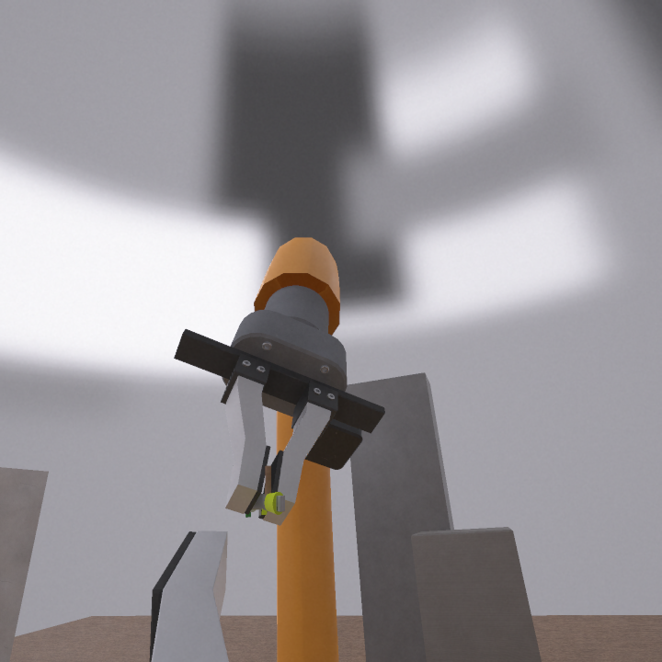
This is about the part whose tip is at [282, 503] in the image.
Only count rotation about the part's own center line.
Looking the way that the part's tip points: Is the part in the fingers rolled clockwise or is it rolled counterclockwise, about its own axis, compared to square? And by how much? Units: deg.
19 degrees clockwise
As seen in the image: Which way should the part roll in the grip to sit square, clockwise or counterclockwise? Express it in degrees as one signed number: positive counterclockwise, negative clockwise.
-19
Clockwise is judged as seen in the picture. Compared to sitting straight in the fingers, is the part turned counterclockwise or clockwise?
Counterclockwise
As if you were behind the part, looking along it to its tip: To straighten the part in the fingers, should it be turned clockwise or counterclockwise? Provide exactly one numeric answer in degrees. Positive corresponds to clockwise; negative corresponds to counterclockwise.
-19
